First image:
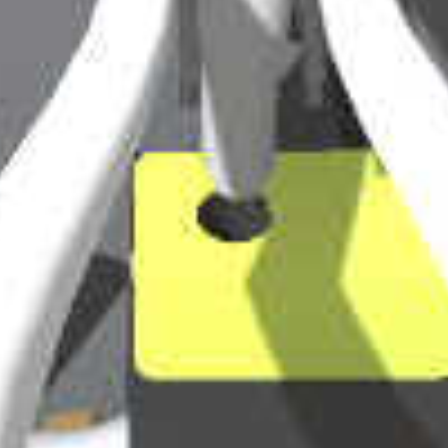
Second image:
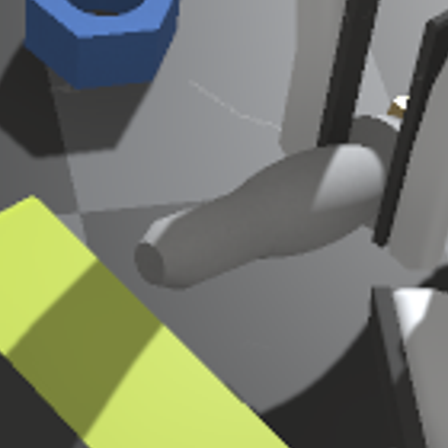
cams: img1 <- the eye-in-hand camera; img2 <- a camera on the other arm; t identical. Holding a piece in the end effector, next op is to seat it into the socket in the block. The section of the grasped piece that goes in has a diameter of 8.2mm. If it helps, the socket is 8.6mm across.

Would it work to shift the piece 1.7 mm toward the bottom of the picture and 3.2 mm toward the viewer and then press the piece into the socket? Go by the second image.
No. That move goes the wrong way. Swing the piece's back end 6.7° toward the top of the picture and 11.0° toward the viewer, pivoting on its tip. Shift the piece 1.7 mm toward the bottom of the picture and 3.2 mm away from the viewer. Then slide it straight in.
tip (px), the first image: (238,187)
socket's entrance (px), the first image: (234,214)
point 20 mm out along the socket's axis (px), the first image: (237,85)
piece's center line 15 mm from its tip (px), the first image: (239,68)
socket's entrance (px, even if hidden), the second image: (89,316)
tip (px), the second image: (149,263)
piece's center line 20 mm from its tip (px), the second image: (277,212)
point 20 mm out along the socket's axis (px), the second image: (227,235)
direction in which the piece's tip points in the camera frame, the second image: [-0.75, 0.30, -0.59]
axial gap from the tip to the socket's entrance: 8.0 mm
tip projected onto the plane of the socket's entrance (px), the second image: (92,296)
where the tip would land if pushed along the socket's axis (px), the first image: (237,237)
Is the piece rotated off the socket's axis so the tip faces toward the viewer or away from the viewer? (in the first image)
toward
